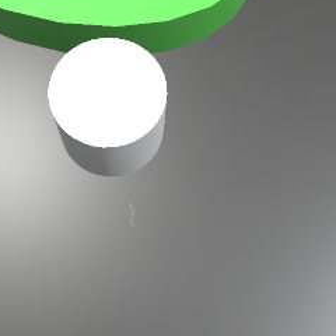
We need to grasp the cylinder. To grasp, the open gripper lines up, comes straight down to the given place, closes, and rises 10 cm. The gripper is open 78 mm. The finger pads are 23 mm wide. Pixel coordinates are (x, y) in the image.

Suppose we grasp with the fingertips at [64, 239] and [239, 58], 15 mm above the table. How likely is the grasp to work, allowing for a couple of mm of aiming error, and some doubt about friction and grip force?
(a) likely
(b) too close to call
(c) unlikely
b
